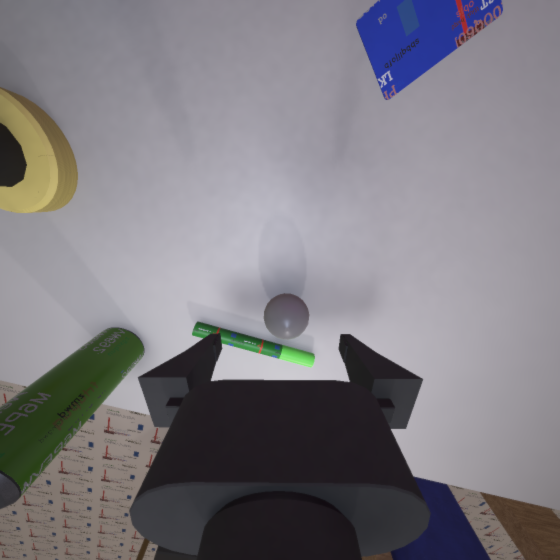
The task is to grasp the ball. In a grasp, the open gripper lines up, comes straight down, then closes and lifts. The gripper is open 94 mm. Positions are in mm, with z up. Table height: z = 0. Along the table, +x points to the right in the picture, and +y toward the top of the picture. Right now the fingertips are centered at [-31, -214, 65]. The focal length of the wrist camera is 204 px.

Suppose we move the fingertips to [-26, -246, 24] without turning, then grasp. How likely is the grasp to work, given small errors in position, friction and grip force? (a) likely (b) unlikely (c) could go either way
b

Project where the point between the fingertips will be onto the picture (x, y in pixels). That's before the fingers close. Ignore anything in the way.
[285, 340]
